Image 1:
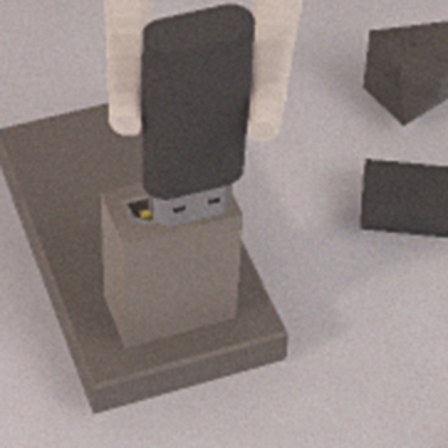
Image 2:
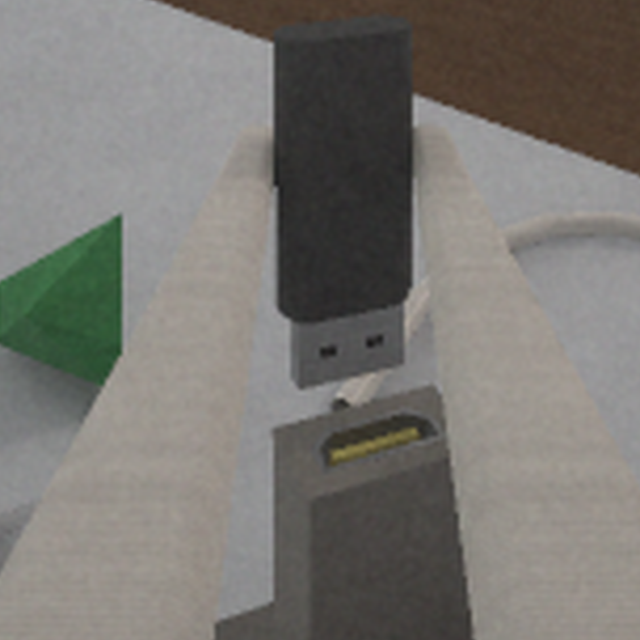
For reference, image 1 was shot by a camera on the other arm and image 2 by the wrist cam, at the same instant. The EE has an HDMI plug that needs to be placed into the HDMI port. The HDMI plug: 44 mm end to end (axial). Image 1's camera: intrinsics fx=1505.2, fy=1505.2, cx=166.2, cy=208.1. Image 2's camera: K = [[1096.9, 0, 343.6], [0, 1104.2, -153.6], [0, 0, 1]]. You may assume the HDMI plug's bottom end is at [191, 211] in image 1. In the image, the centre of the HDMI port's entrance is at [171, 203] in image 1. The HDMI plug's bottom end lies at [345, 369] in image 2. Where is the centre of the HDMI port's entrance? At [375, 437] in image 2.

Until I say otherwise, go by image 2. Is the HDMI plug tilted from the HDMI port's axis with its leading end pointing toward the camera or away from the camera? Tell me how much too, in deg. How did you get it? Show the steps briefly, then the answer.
Leading end at [345, 369]
30 mm back along its center line: [343, 138]
If it were straight, that would be at [345, 142]
The difference has a component of 4.8 px away from the camera
At about 3.51 px/mm, that's 4.8 / 3.51 = 1.4 mm
Its rear end leans asin(1.4 / 30) = 3° that way, so its leading end points toward the camera
Answer: 3 degrees toward
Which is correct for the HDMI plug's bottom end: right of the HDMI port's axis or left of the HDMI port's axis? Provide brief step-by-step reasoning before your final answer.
Leading end at [345, 369], HDMI port at [375, 437]
Gap along the axis ≈ 5.0 mm
Pushed straight in, it lands at [345, 405]
Its miss has a component of 30.7 px left
Scale that way ≈ 8.08 px/mm
Offset = 30.7 / 8.08 = 3.8 mm
Answer: Left
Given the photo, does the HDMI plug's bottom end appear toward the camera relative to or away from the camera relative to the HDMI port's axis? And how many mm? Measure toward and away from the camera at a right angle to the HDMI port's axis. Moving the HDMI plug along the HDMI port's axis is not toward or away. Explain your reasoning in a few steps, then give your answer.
Image 2: leading end at [345, 369], HDMI port at [375, 437]
Image 1: leading end at [191, 211], HDMI port at [171, 203]
Let g be the gap along the axis, d the offset away from image 2's camera, and s the offset to the right in image 2
s ≈ -3.8 mm
In image 2 it looks 7.4 mm out along the axis: 0.79 g + 0.61 d + 0.01 s = 7.4
In image 1 it looks -1.2 mm out along the axis: 0.66 g - 0.75 d + 0.04 s = -1.2
Solving: g = 5.0 mm, d = 5.8 mm
Answer: 5.8 mm away
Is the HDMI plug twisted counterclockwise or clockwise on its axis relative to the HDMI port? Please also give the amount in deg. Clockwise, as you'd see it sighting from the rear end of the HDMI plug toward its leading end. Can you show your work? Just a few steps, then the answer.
Across its leading end, its midline runs from [292, 381] to [396, 357]
Matched to the HDMI port, that would run from [292, 382] to [395, 356]
So it's rolled about 1° clockwise
Answer: 1 degree clockwise
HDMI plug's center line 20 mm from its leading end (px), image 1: [194, 133]
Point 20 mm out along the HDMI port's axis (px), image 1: [172, 124]
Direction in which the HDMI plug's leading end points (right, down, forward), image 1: [-0.01, 0.62, 0.78]
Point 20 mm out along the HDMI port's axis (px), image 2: [376, 284]
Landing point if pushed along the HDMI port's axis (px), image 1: [191, 229]
